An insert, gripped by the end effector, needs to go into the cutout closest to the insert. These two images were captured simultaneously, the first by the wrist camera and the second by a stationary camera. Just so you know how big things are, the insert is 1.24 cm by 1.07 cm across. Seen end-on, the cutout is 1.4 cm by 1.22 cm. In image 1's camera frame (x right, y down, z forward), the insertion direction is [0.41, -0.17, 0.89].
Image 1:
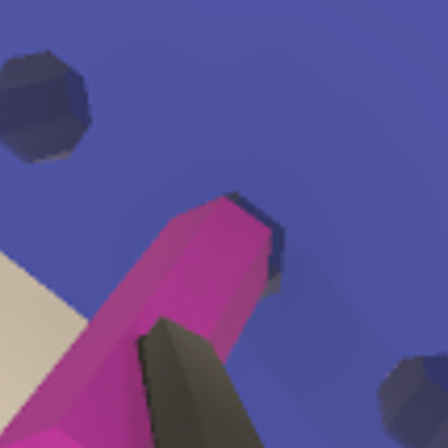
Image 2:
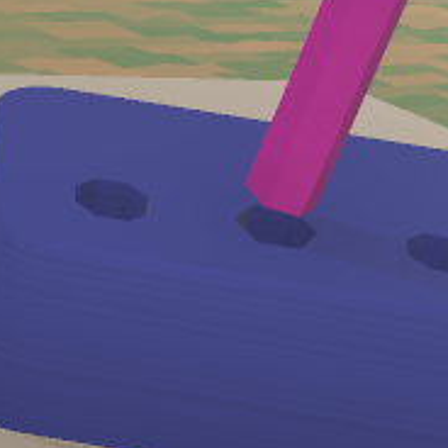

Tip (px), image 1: [219, 251]
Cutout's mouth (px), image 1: [228, 252]
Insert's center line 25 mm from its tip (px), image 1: [173, 320]
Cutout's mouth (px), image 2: [276, 226]
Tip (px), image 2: [280, 194]
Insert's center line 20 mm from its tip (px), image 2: [324, 95]
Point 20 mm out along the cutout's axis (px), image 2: [302, 122]
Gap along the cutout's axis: 5.4 mm
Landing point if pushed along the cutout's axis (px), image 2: [273, 222]
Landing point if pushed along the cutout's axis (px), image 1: [232, 243]
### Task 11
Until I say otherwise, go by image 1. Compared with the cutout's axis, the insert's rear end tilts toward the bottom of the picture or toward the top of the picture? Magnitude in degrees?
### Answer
5 deg down
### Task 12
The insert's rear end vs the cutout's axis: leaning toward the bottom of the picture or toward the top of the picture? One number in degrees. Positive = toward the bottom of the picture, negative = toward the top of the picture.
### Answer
5
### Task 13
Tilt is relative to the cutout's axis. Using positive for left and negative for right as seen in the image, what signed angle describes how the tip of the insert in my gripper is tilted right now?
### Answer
6°
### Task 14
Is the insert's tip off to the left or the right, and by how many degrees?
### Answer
The left, 6°
